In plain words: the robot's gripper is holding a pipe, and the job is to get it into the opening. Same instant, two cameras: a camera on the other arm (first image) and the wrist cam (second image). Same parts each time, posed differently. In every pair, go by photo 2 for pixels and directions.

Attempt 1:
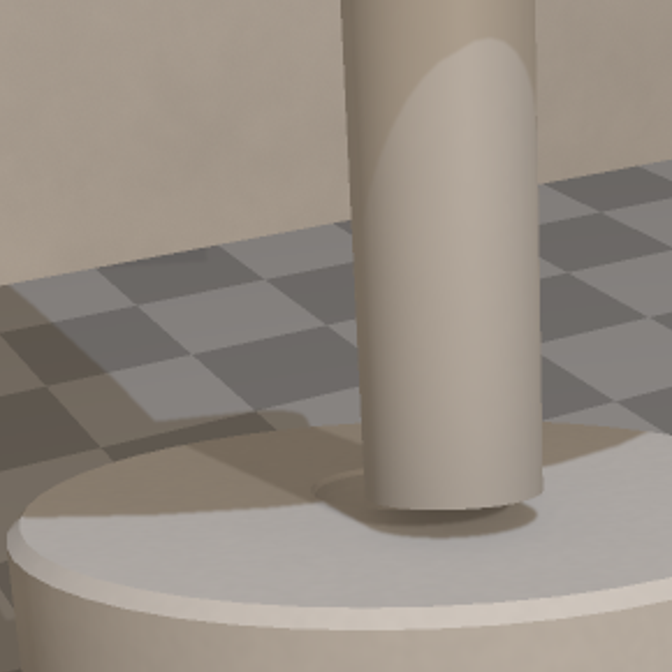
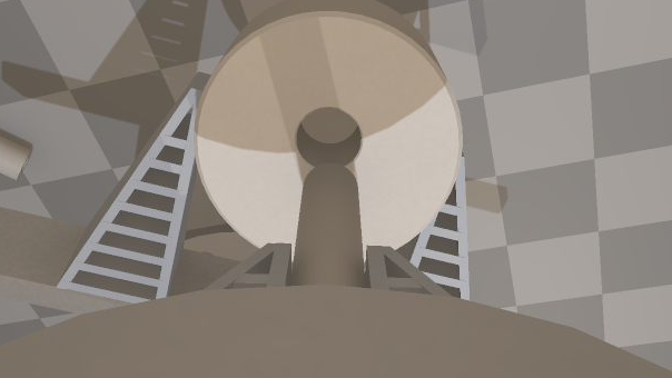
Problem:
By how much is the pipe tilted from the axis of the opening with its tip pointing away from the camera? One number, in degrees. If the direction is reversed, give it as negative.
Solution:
3

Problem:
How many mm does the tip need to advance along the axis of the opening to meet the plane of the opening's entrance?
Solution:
1 mm

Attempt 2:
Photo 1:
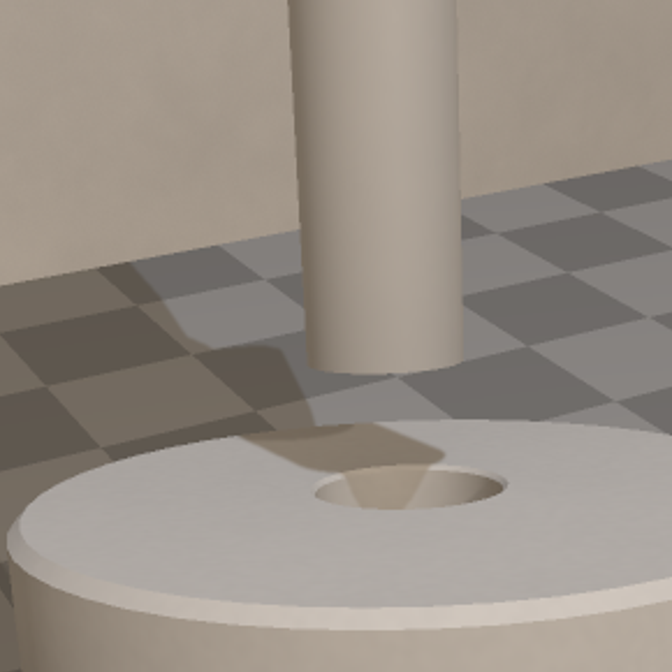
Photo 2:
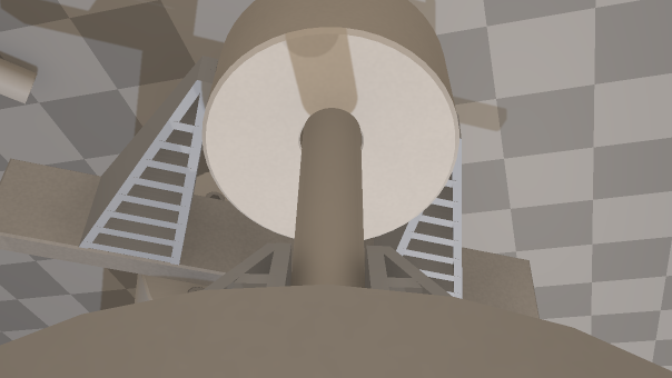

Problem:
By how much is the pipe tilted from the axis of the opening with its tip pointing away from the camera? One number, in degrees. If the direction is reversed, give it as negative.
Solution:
0

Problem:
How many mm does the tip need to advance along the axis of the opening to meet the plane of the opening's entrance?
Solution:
6 mm

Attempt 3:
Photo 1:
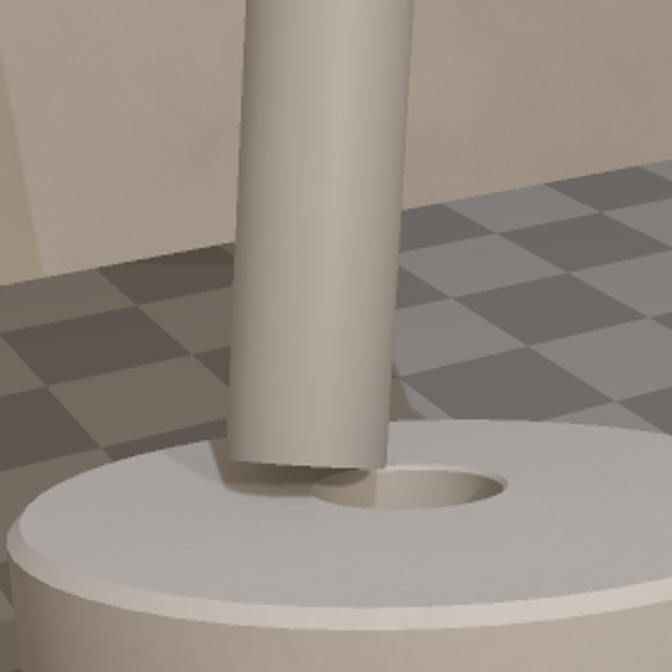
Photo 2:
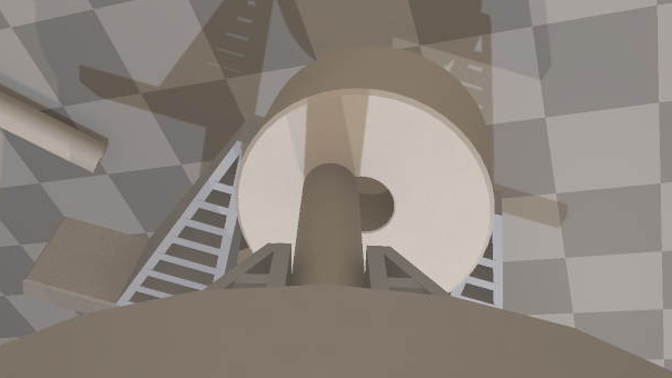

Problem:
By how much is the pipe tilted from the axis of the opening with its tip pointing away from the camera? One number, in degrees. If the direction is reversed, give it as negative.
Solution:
10

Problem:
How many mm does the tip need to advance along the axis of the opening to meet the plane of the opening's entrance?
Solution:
1 mm
